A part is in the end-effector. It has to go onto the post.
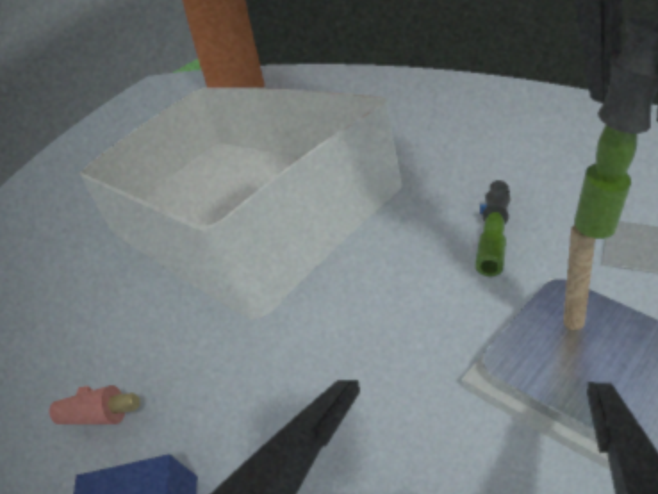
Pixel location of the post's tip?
(583, 228)
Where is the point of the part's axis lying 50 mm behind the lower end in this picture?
(635, 79)
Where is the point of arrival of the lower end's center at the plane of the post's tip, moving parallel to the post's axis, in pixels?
(594, 233)
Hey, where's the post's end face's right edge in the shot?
(594, 230)
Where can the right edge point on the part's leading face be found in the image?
(616, 228)
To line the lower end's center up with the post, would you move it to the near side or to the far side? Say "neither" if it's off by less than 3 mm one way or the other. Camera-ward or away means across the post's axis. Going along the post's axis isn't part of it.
neither
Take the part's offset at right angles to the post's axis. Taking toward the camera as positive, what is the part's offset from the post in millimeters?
1.6 mm
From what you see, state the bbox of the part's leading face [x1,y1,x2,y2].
[574, 209, 616, 239]
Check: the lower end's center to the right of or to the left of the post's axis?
Right
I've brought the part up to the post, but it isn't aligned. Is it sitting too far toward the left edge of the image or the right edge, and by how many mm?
The right edge, 3.5 mm
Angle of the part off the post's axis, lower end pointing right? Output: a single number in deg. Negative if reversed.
-7
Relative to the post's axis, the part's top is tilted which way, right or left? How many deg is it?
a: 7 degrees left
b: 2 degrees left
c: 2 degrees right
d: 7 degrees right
d
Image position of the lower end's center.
(595, 224)
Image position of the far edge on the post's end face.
(584, 222)
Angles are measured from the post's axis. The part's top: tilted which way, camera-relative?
Toward the camera.
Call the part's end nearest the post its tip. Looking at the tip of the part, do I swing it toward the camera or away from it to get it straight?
Toward
